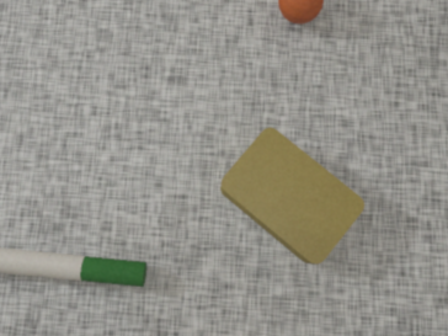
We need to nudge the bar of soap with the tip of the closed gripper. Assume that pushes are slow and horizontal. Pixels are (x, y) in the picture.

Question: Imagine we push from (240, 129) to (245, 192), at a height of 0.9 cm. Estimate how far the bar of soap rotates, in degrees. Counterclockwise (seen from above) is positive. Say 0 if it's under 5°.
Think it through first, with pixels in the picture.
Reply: In the picture, it goes mostly down.
The center of mass is at (289, 196).
The push's line passes left of the center of mass.
Pushing down, left of the center of mass, turns it counterclockwise.
Answer: 27
